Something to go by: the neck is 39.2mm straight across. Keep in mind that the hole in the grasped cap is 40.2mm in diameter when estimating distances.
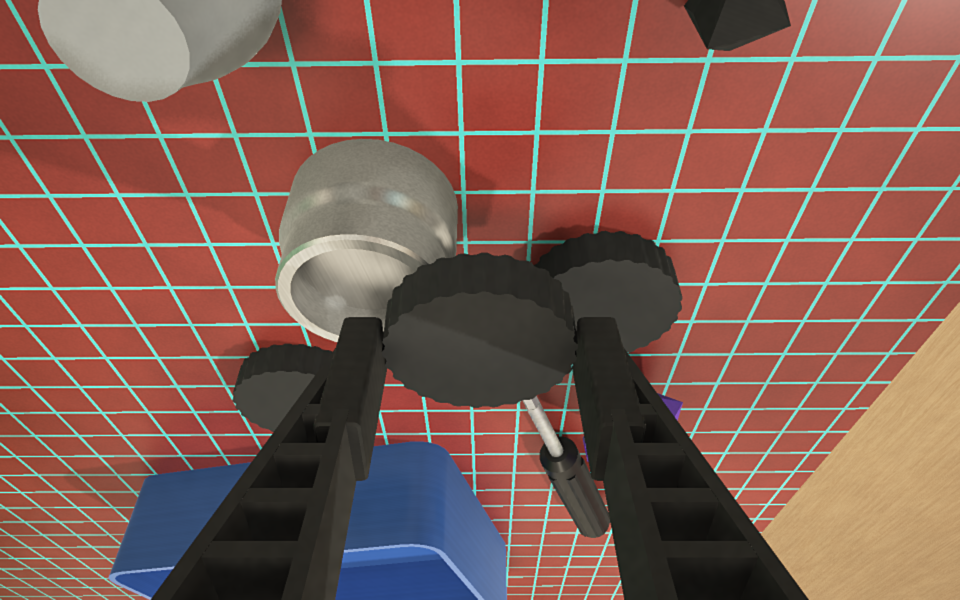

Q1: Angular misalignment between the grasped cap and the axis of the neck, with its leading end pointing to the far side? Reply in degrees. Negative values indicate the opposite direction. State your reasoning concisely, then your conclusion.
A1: Leading end at [479, 318]
10 mm back along its center line: [479, 352]
If it were straight, that would be at [479, 352]
The difference has a component of 0.0 px to the near side
At about 2.64 px/mm, that's 0.0 / 2.64 = 0.0 mm
Its rear end leans asin(0.0 / 10) = 0° that way
Answer: 0
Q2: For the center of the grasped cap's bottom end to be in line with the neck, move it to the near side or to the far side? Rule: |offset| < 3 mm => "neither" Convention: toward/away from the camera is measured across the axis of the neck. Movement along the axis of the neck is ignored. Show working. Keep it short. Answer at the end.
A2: Leading end at [479, 318], neck at [361, 298]
Gap along the axis ≈ 1.4 mm
Pushed straight on, it lands at [479, 314]
Its miss has a component of 6.4 px to the far side
Scale that way ≈ 2.74 px/mm
Offset = 6.4 / 2.74 = 2.3 mm
Answer: neither
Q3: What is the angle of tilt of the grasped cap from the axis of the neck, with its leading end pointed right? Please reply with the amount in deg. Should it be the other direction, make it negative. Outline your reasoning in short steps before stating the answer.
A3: Leading end at [479, 318]
10 mm back along its center line: [479, 352]
If it were straight, that would be at [479, 352]
The difference has a component of 0.0 px left
At about 4.38 px/mm, that's 0.0 / 4.38 = 0.0 mm
Its rear end leans asin(0.0 / 10) = 0° that way
Answer: 0
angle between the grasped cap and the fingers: 14 degrees
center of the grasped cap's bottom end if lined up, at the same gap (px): [360, 302]
